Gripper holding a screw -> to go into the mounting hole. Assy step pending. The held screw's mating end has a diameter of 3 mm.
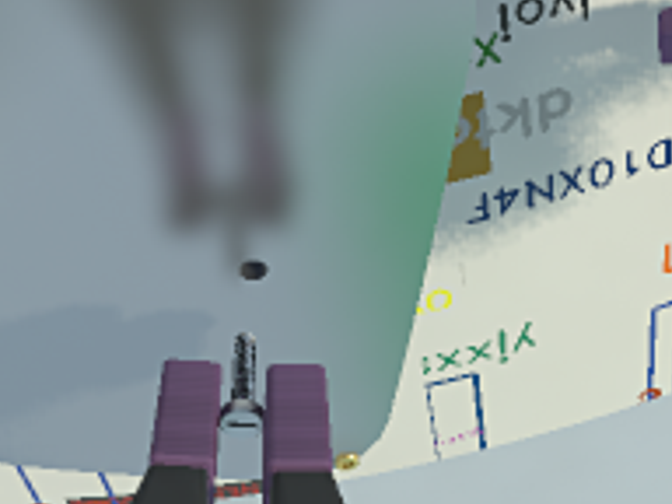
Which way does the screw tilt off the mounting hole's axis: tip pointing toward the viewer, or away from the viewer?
Away
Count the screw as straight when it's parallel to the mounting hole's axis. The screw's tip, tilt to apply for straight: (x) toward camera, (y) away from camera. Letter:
x
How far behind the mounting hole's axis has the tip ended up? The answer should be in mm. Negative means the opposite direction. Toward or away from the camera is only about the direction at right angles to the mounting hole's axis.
+7.1
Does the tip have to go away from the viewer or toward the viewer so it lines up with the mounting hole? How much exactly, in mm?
Toward, 7.1 mm
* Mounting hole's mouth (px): (253, 270)
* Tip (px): (244, 340)
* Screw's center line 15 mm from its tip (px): (242, 408)
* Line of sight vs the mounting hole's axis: 42 deg
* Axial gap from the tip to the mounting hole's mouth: 7.3 mm
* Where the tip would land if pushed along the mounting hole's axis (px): (242, 306)
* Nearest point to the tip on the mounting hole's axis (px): (256, 304)
